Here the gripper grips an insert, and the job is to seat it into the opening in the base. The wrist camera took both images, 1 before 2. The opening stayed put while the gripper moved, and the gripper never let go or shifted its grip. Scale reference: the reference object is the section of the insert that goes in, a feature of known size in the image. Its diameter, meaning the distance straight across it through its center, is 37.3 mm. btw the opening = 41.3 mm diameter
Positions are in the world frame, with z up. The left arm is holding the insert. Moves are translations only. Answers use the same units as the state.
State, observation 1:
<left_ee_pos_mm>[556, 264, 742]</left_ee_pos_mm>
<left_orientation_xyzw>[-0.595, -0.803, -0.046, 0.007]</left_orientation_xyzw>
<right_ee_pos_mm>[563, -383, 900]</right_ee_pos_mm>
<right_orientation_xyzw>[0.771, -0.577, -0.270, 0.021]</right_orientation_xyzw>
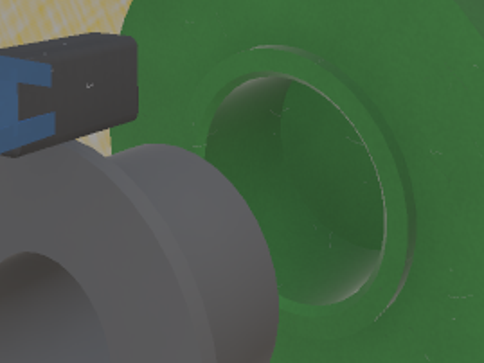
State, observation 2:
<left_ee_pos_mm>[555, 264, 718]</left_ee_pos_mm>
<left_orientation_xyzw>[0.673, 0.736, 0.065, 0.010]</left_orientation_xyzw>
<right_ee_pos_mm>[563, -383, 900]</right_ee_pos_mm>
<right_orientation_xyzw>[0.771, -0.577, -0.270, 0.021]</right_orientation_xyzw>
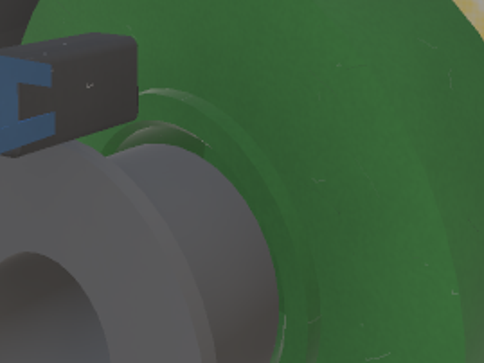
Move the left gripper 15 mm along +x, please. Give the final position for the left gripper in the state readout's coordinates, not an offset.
[570, 264, 718]
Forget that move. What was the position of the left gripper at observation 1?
[556, 264, 742]
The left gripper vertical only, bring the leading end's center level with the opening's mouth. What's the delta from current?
[0, 0, -5]
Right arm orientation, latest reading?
[0.771, -0.577, -0.270, 0.021]
